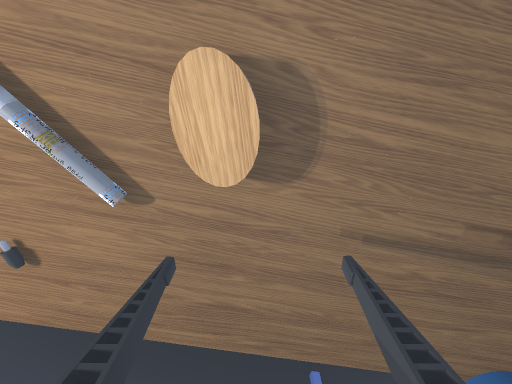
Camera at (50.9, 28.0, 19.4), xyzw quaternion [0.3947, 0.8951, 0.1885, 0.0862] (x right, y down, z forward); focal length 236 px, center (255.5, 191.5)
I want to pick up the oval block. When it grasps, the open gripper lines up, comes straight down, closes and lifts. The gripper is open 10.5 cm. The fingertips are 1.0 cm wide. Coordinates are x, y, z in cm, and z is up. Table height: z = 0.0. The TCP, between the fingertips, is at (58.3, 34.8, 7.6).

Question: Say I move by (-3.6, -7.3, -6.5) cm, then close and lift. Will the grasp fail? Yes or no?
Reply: No

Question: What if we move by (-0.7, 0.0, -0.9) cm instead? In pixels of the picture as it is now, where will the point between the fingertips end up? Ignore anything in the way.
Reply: (265, 246)

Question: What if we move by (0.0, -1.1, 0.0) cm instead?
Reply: (245, 252)

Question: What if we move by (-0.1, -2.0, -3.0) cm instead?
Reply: (239, 218)

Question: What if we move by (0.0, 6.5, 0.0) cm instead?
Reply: (326, 312)

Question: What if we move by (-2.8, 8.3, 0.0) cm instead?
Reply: (375, 303)

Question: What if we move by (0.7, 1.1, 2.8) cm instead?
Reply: (264, 316)

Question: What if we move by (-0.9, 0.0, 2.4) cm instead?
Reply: (270, 282)

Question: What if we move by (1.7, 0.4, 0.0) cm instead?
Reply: (245, 280)
